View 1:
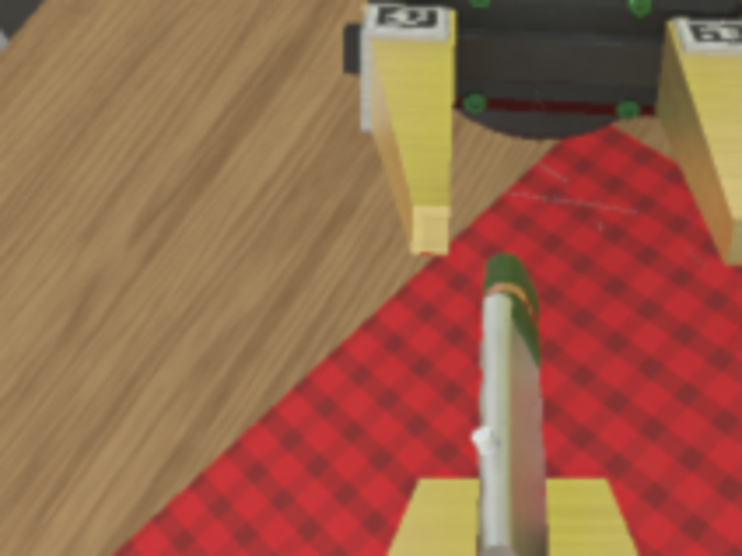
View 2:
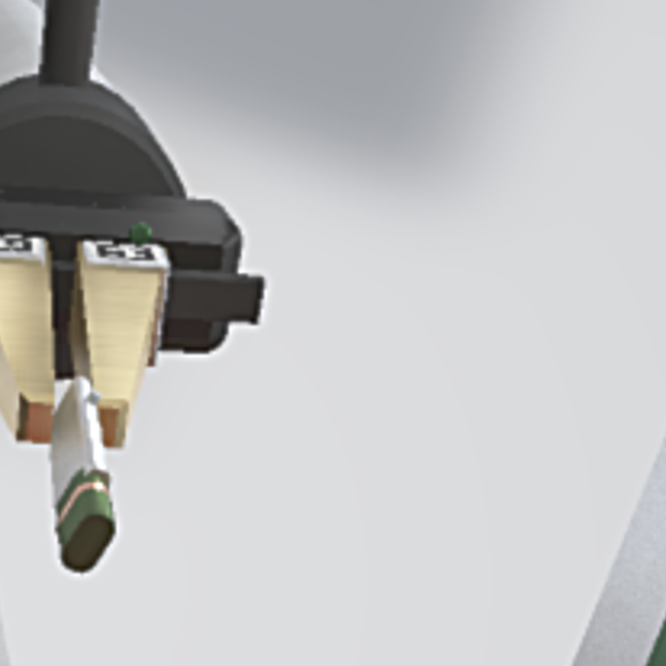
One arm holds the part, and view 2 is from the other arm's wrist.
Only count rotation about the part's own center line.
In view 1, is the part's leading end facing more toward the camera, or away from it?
Away
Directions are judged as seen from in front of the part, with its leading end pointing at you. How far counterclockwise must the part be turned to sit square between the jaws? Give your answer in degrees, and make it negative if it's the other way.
24
